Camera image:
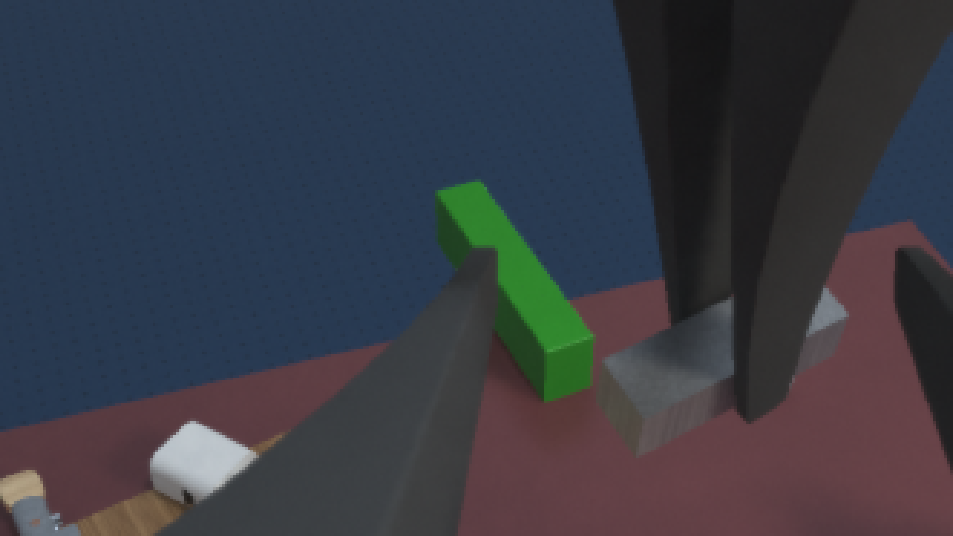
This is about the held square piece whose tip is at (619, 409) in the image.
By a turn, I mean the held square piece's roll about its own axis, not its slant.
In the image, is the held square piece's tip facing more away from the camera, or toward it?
Toward
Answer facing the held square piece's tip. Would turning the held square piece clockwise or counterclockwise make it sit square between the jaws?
Counterclockwise
